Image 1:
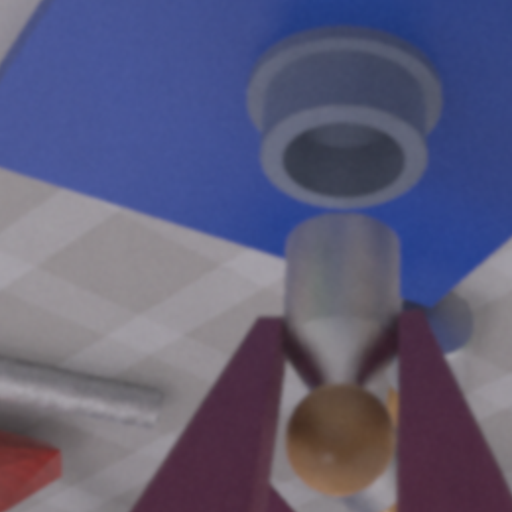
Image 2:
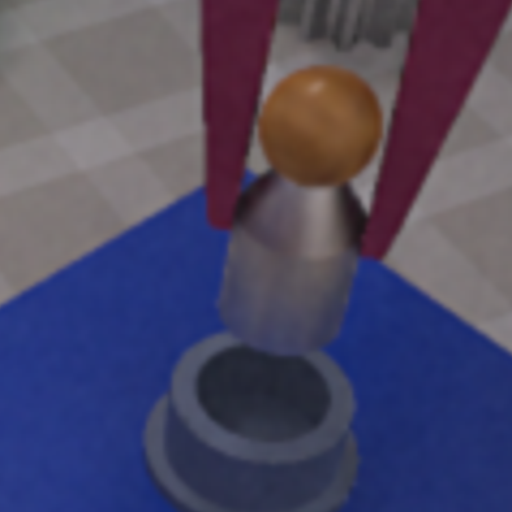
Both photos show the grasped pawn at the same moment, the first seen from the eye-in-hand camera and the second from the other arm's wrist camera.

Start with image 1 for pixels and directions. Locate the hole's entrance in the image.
(344, 161)
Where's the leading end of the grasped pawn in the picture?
(343, 242)
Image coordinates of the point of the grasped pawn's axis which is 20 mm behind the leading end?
(340, 397)
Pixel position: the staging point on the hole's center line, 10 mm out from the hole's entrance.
(343, 229)
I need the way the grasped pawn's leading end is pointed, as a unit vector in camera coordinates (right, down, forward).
[-0.05, -0.78, 0.62]
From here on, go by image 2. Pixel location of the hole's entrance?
(262, 391)
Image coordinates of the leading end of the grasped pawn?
(279, 314)
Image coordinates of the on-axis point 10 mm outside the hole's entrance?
(276, 326)
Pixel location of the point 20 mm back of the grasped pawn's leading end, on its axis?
(311, 166)
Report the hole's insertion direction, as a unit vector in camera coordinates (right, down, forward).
[0.02, 0.67, 0.75]
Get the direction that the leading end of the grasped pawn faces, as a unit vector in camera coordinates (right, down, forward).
[0.02, 0.67, 0.75]
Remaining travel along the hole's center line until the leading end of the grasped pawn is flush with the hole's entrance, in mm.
11.8 mm
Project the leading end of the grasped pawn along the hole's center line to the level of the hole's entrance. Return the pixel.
(262, 391)
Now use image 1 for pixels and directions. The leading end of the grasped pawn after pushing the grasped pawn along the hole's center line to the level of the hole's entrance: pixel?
(344, 161)
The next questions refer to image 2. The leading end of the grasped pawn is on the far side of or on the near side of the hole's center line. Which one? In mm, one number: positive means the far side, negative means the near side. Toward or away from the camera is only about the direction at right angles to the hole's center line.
0.0
